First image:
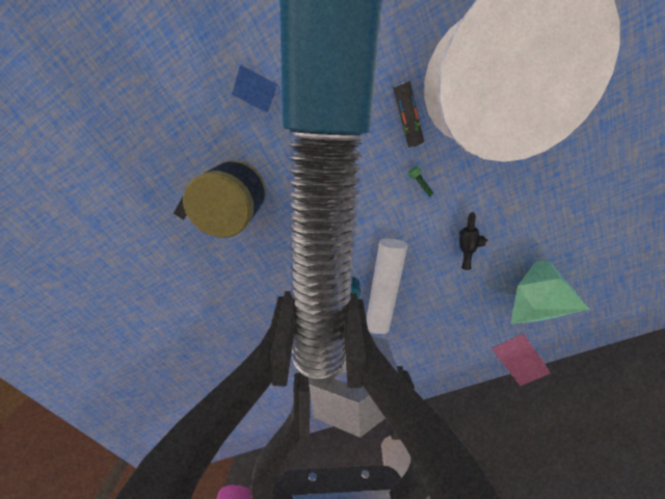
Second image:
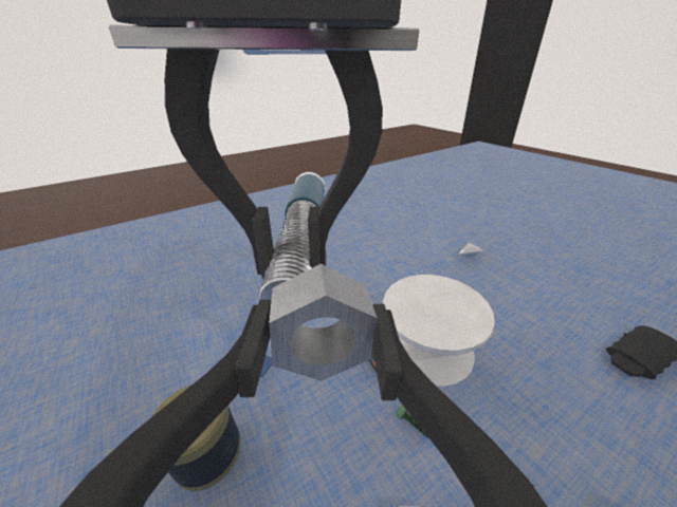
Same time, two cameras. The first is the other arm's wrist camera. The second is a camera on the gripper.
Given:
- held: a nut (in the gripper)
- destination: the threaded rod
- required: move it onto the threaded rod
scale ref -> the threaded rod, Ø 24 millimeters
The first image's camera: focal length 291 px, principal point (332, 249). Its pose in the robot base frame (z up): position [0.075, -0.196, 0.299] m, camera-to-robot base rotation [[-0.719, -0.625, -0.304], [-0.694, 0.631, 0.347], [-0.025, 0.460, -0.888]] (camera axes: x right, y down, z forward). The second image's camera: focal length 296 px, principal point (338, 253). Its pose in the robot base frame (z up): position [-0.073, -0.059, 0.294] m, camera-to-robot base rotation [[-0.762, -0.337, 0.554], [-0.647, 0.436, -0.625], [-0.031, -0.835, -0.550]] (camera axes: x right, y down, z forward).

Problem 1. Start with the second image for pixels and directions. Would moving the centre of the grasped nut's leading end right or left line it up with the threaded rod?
left
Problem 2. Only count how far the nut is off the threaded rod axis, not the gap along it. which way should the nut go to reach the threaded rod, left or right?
left
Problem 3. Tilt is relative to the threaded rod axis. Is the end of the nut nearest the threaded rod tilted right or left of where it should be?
left
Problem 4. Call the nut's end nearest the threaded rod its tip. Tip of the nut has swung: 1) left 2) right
1
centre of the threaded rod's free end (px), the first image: (318, 358)
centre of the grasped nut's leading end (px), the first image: (351, 360)
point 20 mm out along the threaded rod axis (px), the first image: (317, 390)
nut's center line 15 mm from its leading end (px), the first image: (352, 383)
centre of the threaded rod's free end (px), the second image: (285, 300)
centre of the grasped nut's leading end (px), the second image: (319, 306)
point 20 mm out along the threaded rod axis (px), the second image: (277, 334)
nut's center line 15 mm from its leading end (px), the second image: (322, 332)
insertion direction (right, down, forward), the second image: [-0.02, -0.51, 0.86]
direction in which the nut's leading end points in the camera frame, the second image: [-0.13, -0.50, 0.86]
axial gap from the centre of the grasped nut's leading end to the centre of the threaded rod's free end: 2.4 mm
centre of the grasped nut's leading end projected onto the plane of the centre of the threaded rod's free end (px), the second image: (319, 303)
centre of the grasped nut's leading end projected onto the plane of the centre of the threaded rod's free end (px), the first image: (351, 356)
